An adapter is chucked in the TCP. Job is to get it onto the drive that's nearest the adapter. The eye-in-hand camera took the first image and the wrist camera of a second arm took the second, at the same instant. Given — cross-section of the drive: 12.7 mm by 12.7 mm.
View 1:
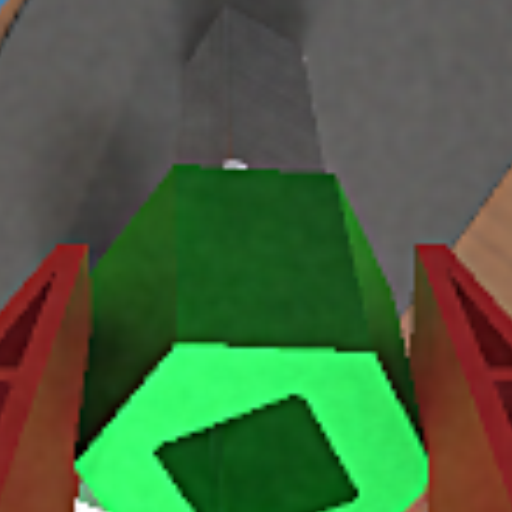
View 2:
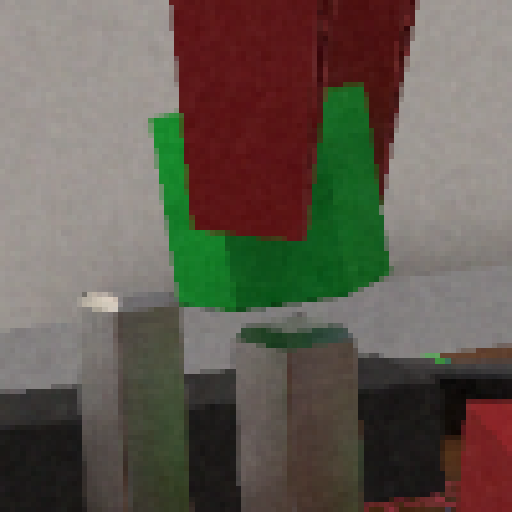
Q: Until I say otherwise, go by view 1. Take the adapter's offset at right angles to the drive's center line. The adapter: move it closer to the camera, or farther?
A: Closer
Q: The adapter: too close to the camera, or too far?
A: Too far
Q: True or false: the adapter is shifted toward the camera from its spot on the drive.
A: False
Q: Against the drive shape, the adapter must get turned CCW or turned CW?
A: CCW
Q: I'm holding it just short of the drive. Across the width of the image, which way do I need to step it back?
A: To the right.
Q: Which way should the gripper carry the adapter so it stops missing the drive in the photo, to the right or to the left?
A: It should carry it to the right.
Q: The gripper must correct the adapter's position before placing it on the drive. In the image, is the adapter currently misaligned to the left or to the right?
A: To the left
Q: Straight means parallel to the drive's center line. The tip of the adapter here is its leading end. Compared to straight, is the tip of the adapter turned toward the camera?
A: Yes
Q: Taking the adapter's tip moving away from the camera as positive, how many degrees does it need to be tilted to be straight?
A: 6.0°
